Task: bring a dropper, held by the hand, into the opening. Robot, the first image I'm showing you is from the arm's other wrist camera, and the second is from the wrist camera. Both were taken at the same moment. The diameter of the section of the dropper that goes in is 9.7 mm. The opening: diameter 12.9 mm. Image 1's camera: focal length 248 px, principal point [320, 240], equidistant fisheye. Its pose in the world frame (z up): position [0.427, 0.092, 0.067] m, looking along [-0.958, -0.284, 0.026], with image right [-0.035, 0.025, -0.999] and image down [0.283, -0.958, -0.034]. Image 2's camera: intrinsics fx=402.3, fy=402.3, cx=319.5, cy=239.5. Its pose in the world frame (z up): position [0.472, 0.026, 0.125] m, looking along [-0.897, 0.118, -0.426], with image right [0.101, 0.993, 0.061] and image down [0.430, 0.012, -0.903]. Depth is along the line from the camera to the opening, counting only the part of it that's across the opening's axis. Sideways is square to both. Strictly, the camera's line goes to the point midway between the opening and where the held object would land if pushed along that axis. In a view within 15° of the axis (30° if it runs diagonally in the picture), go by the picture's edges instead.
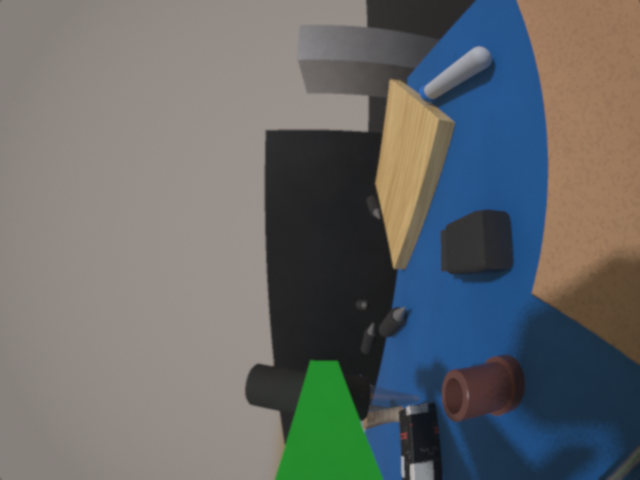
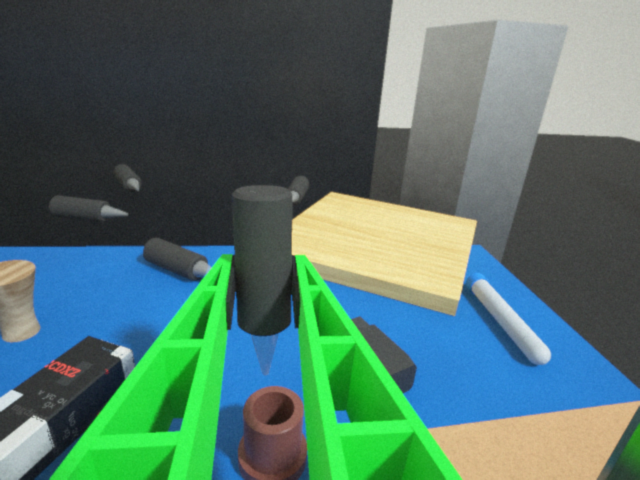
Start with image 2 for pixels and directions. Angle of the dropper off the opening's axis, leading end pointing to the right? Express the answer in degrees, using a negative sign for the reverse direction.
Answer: 1
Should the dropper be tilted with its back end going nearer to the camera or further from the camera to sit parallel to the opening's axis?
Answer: Nearer
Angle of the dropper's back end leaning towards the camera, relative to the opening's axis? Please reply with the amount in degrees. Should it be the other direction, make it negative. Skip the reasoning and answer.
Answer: -6
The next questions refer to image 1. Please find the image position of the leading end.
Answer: [418, 398]
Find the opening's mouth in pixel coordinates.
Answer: [453, 396]
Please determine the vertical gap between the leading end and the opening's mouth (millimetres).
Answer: 11 mm
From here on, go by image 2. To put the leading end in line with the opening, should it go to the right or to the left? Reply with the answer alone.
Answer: Right
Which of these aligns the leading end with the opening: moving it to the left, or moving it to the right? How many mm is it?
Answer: Right, 3 mm
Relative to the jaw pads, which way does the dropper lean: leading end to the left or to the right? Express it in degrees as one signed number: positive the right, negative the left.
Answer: 1
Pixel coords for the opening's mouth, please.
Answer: [273, 407]
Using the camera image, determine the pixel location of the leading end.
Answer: [265, 373]
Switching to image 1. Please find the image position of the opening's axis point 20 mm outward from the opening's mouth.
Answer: [397, 403]
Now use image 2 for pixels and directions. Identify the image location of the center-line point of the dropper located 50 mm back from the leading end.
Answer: [262, 215]
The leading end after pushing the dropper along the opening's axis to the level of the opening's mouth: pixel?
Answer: [265, 400]
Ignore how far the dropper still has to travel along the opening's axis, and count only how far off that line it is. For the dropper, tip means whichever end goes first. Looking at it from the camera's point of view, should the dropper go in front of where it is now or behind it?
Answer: front
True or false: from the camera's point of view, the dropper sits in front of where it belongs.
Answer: False
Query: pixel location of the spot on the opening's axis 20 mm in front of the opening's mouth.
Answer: [274, 357]
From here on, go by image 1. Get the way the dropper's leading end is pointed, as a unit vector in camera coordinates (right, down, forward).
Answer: [0.99, 0.05, -0.14]
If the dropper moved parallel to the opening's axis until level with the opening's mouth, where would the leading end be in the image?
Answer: [447, 394]
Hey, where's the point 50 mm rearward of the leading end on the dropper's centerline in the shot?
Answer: [271, 387]
